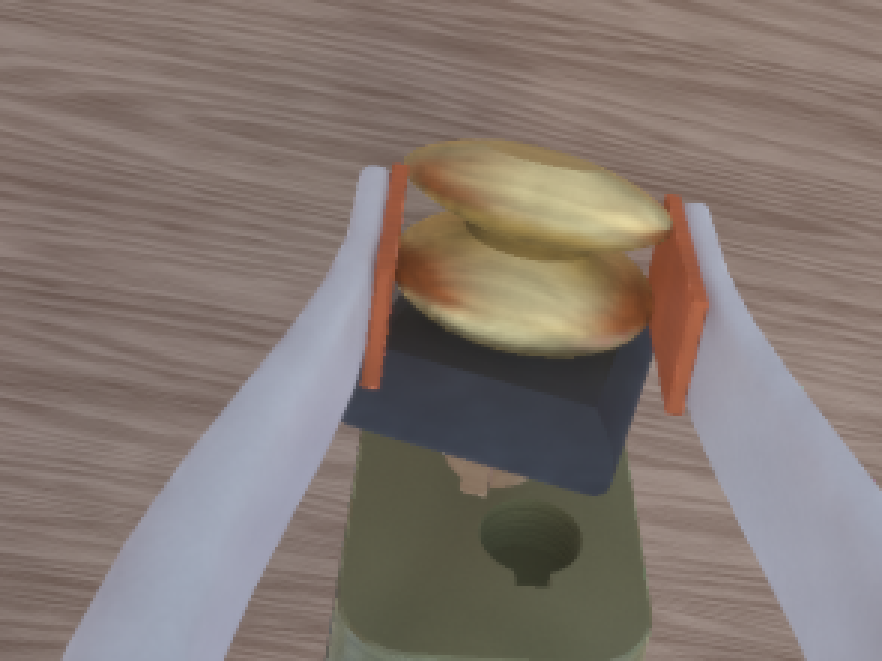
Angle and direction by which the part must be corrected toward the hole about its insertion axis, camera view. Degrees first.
17° counterclockwise
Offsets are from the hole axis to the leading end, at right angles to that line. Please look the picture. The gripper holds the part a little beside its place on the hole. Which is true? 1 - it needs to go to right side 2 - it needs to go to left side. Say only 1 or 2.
1
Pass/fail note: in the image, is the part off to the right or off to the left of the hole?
Off to the left
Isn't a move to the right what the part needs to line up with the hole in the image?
Yes
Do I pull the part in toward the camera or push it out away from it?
Push it out away from the camera, 3.6 mm.
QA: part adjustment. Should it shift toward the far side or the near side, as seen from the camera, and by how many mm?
Far side, 3.6 mm
